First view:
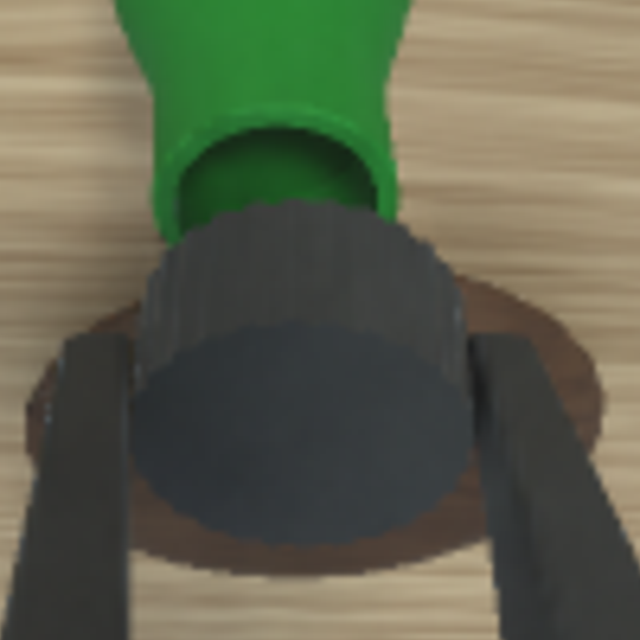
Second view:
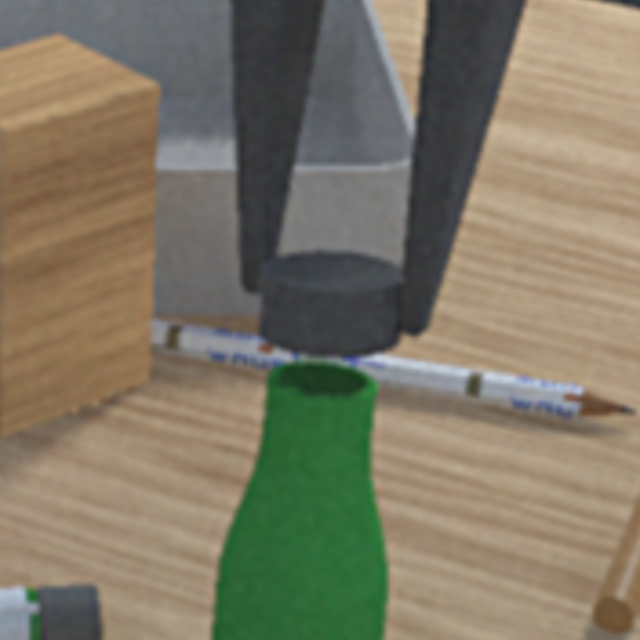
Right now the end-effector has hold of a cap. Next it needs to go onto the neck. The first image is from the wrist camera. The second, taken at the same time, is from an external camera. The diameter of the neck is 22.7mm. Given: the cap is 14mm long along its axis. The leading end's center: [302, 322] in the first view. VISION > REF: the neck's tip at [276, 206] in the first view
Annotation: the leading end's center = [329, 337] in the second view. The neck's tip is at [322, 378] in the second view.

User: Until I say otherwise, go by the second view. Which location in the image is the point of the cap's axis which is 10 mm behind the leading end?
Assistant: [331, 289]
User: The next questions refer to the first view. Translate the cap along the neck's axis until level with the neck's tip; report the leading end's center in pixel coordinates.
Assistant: [297, 240]
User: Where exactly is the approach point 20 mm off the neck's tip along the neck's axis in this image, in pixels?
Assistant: [283, 368]
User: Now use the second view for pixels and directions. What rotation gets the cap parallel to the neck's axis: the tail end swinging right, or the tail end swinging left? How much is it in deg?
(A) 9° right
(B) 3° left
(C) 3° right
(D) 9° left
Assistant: C
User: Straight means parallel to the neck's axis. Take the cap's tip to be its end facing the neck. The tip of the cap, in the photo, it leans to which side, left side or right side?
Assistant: right
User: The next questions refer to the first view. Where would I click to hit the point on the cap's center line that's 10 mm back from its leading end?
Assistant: [300, 407]
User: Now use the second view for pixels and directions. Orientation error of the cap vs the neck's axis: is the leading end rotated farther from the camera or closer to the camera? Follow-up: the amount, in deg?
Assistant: closer, 1°
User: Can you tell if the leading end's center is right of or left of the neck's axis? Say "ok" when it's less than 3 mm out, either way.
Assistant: ok
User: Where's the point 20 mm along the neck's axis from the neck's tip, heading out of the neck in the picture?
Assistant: [331, 285]
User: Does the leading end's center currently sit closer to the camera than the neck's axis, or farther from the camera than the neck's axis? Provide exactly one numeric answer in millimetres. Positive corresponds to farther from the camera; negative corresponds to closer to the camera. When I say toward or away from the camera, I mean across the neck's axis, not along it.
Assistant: -5
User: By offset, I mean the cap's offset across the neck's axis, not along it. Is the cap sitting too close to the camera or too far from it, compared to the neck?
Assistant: Too close
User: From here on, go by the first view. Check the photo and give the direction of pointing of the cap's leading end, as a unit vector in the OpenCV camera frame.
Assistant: [0.10, -0.74, 0.67]
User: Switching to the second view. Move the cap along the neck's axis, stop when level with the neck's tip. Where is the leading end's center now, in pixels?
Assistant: [325, 386]
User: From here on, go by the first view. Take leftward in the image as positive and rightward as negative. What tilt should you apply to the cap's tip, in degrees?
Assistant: 3°
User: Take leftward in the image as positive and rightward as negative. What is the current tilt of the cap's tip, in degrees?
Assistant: -3°
